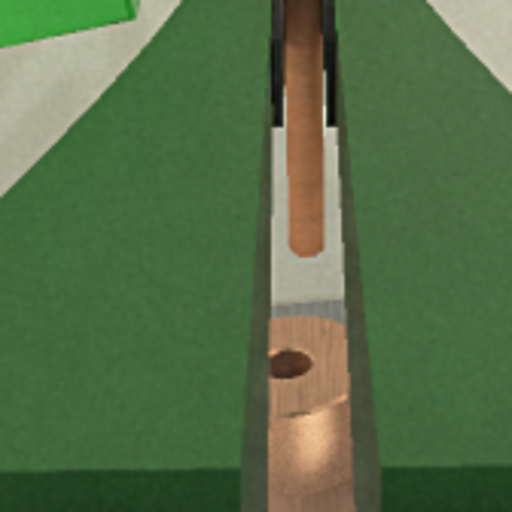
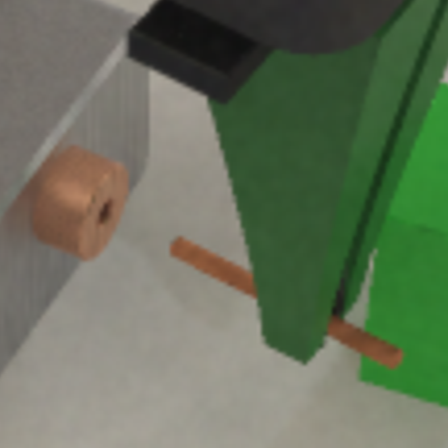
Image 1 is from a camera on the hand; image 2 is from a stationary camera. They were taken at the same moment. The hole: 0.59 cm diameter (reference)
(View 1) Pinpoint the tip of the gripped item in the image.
(306, 251)

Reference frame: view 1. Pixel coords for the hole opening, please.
(287, 362)

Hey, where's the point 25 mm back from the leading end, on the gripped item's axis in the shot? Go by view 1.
(303, 49)

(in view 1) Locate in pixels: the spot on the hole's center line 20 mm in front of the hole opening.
(269, 212)

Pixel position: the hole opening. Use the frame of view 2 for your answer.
(105, 213)

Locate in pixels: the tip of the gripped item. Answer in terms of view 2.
(173, 244)

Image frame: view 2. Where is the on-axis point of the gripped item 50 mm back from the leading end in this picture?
(396, 359)

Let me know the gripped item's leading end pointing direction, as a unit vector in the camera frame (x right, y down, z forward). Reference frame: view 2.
[-0.85, -0.47, 0.23]

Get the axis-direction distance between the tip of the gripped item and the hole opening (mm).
17.2 mm

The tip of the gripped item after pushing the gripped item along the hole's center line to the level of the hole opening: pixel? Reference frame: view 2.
(95, 212)

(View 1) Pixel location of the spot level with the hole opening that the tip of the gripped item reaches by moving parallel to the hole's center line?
(322, 382)

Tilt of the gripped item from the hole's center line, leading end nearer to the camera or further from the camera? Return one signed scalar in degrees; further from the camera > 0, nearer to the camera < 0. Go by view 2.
3

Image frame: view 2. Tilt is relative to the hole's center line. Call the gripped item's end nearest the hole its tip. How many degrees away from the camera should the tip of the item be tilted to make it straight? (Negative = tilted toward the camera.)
-3°

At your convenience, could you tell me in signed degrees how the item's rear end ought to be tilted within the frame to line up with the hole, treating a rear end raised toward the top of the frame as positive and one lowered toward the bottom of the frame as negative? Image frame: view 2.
+4°

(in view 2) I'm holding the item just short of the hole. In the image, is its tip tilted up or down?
Up

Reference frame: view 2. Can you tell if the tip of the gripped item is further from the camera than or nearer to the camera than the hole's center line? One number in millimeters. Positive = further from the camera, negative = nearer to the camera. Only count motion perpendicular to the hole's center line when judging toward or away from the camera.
-6.1

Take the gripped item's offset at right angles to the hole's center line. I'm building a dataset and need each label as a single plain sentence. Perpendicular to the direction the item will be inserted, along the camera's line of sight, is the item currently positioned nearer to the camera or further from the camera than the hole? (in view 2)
It is positioned nearer to the camera.
